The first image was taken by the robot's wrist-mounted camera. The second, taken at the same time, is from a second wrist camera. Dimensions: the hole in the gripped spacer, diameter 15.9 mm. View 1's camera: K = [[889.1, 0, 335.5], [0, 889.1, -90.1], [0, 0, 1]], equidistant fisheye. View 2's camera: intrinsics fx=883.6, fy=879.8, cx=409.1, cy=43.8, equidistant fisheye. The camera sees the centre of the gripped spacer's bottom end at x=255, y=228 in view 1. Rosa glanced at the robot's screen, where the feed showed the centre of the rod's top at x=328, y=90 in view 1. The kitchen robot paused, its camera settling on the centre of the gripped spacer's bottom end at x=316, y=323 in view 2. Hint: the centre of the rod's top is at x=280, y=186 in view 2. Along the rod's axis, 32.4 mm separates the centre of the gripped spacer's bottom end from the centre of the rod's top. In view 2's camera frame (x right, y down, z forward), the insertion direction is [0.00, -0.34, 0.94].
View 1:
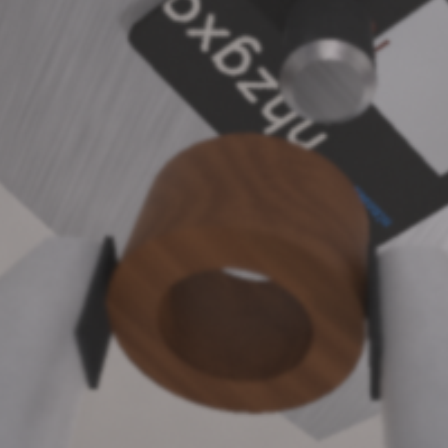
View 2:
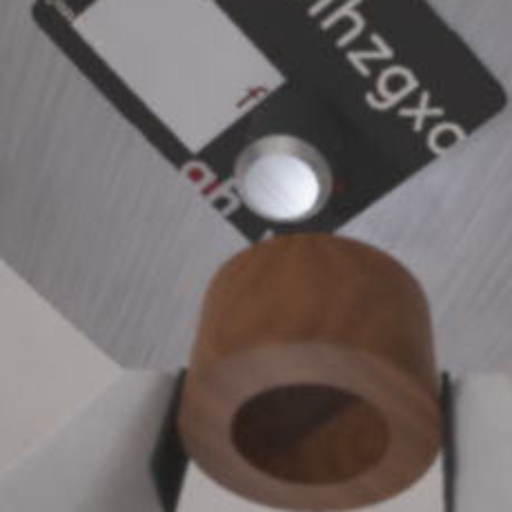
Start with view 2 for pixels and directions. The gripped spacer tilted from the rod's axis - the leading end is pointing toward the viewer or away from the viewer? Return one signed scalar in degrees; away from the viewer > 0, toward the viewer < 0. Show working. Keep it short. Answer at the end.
If it were straight, the gripped spacer would be seen about 38° from end-on
It's seen about 41° from end-on
Its rear end leans 41 - 38 = 3° away from the viewer, so its leading end points toward the viewer
=> -3
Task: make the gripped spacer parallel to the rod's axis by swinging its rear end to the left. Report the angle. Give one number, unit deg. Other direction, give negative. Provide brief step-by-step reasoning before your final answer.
Leading end at x=316, y=323
10 mm back along its center line: x=312, y=384
If it were straight, that would be at x=307, y=379
The difference has a component of 5.9 px to the right
At about 9.52 px/mm, that's 5.9 / 9.52 = 0.6 mm
Its rear end leans asin(0.6 / 10) = 3° that way, so its leading end points to the left
=> 3
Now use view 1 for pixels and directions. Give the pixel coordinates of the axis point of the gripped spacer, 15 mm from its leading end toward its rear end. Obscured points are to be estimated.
x=237, y=311
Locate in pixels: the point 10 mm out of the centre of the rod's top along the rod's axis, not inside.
x=327, y=127
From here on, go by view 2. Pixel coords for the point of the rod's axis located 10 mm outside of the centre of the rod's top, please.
x=271, y=221
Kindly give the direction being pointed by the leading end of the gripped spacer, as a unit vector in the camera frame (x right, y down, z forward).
[-0.05, -0.39, 0.92]
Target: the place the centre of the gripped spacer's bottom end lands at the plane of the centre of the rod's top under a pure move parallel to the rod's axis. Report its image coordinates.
x=336, y=188
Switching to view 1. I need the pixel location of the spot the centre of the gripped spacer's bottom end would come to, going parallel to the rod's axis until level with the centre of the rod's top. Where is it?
x=272, y=87
